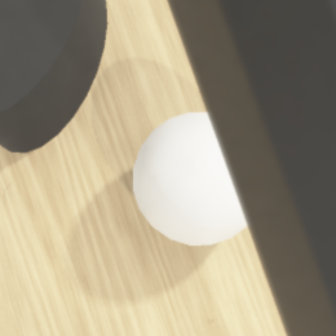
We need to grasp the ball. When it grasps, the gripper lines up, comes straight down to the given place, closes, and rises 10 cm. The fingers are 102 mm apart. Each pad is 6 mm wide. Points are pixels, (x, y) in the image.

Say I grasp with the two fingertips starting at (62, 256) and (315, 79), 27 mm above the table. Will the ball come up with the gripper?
Yes.
